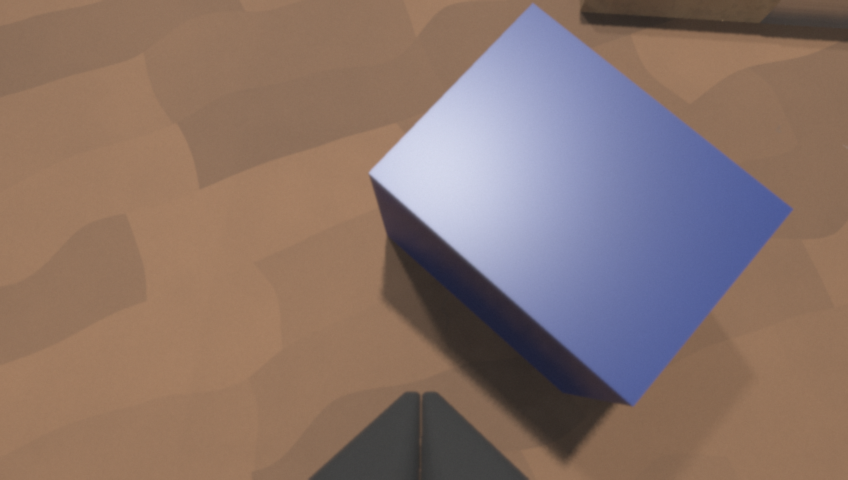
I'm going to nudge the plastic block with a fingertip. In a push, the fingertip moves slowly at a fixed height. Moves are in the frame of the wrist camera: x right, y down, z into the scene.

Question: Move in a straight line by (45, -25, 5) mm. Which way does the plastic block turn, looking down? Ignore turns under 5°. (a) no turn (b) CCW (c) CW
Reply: b

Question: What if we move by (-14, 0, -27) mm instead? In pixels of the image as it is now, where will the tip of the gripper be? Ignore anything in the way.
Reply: (304, 470)
